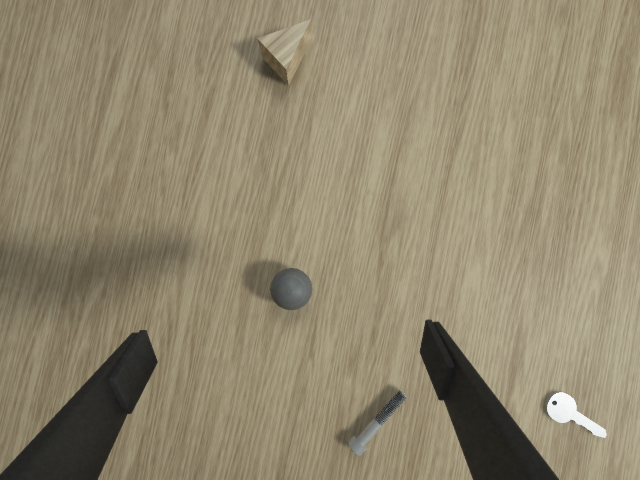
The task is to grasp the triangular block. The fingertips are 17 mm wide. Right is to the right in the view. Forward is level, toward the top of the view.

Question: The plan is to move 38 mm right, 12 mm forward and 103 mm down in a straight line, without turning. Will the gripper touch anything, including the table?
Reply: Yes
